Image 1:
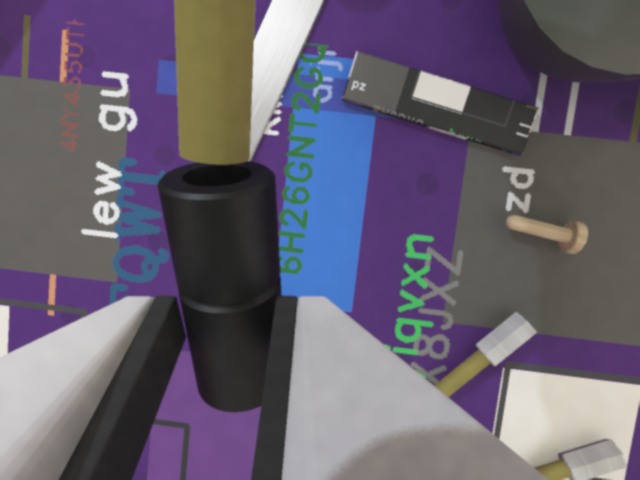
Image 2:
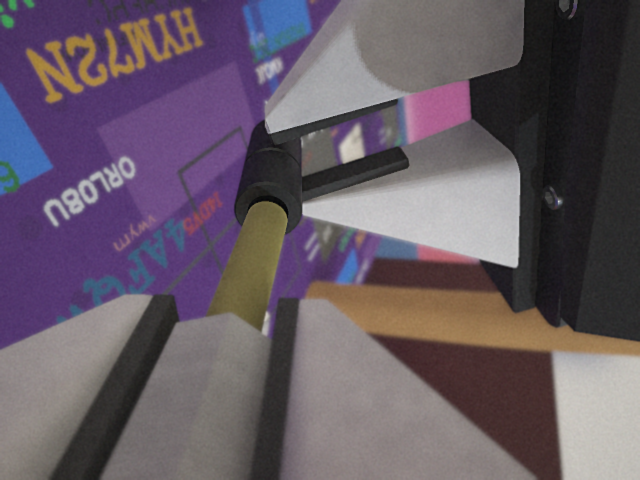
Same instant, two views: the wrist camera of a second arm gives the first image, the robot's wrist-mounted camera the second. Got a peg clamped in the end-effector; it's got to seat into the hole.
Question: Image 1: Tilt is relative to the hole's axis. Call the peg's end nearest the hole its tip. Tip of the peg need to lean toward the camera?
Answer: No
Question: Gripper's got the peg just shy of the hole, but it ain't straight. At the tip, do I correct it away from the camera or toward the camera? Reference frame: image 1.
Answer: Away
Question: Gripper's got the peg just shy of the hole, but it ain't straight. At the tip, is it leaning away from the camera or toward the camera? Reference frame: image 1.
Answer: Toward
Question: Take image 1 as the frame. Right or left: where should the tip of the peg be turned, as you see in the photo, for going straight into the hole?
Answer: right
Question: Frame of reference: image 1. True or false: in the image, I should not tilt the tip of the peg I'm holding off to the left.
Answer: True
